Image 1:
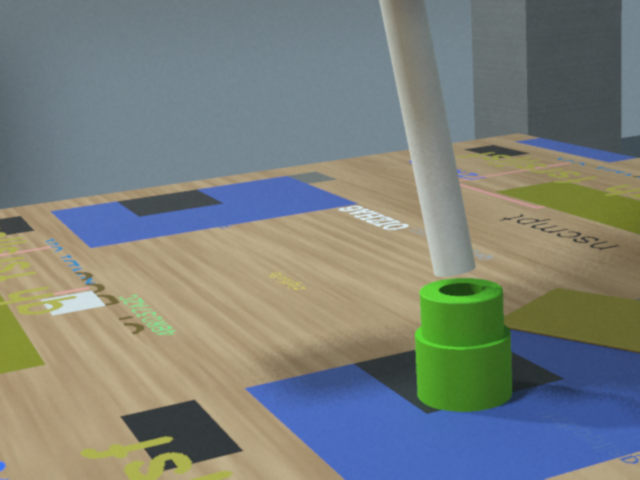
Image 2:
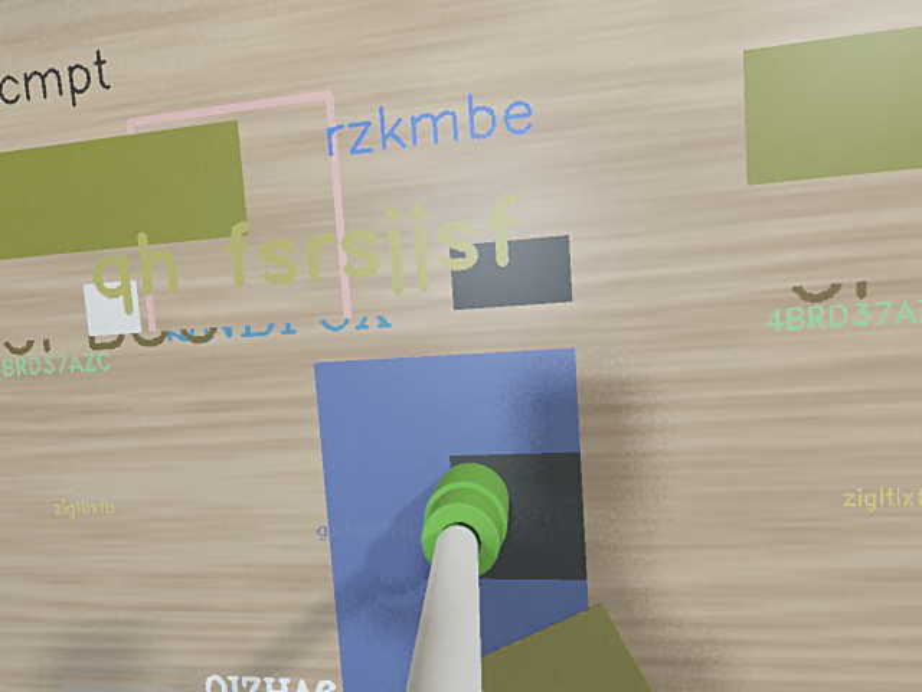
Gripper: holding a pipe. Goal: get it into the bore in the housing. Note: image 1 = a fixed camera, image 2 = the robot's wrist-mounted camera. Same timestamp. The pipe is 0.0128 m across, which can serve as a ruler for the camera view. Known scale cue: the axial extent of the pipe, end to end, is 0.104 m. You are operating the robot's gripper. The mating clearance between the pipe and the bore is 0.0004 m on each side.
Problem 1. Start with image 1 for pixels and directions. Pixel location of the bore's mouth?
[461, 289]
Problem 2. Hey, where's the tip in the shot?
[455, 270]
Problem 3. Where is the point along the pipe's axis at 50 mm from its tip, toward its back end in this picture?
[423, 108]
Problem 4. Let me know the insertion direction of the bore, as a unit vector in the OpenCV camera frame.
[0.06, 0.97, 0.25]
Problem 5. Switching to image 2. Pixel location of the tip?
[456, 546]
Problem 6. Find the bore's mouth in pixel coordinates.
[459, 542]
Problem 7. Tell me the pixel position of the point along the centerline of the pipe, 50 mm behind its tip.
[448, 646]
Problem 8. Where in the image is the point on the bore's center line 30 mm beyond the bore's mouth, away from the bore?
[444, 600]
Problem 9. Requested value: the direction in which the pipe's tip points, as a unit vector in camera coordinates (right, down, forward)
[0.03, 0.04, 1.00]
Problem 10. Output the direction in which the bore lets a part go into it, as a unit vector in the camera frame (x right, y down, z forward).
[0.13, -0.07, 0.99]
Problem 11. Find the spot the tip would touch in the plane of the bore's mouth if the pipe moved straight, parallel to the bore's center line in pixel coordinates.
[459, 536]
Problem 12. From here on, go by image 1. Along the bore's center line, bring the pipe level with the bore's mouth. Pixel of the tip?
[455, 290]
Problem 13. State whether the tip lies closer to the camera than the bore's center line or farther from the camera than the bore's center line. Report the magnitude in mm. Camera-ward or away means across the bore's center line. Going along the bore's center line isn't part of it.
closer, 0.9 mm
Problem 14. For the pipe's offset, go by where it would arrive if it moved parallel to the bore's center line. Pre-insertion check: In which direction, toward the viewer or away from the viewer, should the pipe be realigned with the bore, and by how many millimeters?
Away from the viewer, 0.9 mm
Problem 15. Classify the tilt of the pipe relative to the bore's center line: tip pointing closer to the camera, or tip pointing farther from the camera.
closer
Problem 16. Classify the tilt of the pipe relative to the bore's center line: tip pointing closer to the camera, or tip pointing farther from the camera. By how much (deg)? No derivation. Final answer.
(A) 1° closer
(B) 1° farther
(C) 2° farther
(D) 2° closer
D
